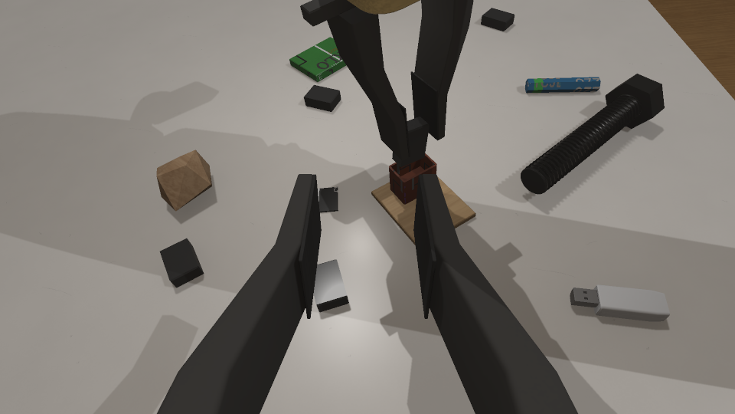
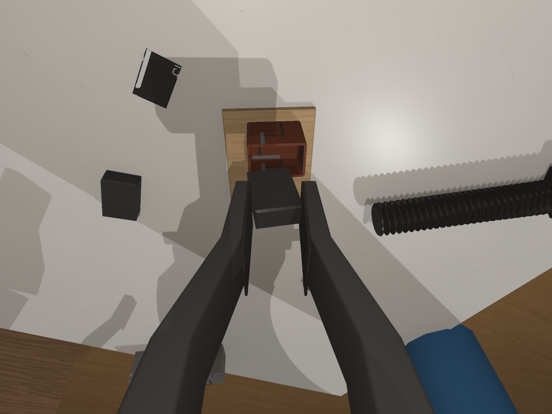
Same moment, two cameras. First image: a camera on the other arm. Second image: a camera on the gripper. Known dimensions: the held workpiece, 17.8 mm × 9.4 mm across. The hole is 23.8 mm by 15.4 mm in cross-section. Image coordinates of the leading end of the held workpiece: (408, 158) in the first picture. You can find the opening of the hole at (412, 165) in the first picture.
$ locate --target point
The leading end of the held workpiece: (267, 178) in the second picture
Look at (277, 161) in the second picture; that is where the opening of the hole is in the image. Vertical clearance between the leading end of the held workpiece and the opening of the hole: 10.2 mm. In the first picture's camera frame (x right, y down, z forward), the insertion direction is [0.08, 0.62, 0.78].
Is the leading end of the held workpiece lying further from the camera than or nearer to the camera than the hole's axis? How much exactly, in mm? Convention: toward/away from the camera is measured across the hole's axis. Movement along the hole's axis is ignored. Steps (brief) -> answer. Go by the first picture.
The first picture: leading end at (408, 158), hole at (412, 165)
The second picture: leading end at (267, 178), hole at (277, 161)
Let g be the gap along the axis, d the offset away from the first picture's camera, and s the offset to the right in the first picture
s ≈ -2.8 mm
In the first picture it looks 4.0 mm out along the axis: 0.7 g + 0.72 d + 0.01 s = 4.0
In the second picture it looks 6.5 mm out along the axis: 0.53 g - 0.63 d + 0.57 s = 6.5
Solving: g = 10.2 mm, d = -4.3 mm
So: Nearer, 4.3 mm
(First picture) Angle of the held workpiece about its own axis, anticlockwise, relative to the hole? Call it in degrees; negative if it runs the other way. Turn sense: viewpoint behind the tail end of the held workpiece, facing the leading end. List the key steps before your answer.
Across its leading end, its midline runs from (397, 163) to (418, 154)
Matched to the hole, that would run from (397, 163) to (418, 154)
So it's rolled about 0°
So: 0
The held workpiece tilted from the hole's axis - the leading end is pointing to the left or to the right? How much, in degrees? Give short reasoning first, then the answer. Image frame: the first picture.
Leading end at (408, 158)
20 mm back along its center line: (411, 133)
If it were straight, that would be at (407, 134)
The difference has a component of 3.4 px to the right
At about 1.73 px/mm, that's 3.4 / 1.73 = 2.0 mm
Its tail end leans asin(2.0 / 20) = 6° that way, so its leading end points to the left
So: Left, 6°
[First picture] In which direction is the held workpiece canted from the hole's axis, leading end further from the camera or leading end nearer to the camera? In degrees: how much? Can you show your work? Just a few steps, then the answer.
Leading end at (408, 158)
20 mm back along its center line: (411, 133)
If it were straight, that would be at (407, 134)
The difference has a component of 1.4 px further from the camera
At about 1.16 px/mm, that's 1.4 / 1.16 = 1.2 mm
Its tail end leans asin(1.2 / 20) = 3° that way, so its leading end points nearer to the camera
So: Nearer, 3°
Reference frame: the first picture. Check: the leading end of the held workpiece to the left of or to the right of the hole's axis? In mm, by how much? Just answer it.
Left, 2.8 mm
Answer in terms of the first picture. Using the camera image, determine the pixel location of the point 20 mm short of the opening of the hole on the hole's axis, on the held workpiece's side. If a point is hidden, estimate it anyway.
(412, 142)
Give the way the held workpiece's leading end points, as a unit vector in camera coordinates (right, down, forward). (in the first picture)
[-0.02, 0.67, 0.74]
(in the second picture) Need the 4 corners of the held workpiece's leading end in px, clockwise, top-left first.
(248, 172), (286, 168), (286, 183), (249, 187)
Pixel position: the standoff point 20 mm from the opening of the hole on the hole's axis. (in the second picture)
(280, 187)
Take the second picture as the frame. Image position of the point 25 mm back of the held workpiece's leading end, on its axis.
(278, 216)
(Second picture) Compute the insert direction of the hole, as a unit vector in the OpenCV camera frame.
[-0.07, -0.64, 0.77]
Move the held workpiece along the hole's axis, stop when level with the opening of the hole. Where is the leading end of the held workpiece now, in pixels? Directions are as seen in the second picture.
(266, 165)
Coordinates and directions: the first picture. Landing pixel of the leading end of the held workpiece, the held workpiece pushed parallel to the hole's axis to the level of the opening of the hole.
(408, 170)
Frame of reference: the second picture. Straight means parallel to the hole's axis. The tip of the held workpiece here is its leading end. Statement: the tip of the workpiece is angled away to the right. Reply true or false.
false
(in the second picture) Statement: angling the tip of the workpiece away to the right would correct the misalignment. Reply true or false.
true
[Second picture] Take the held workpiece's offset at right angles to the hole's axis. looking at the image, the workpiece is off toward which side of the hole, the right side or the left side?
the left side
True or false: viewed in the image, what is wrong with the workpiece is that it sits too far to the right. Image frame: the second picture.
False
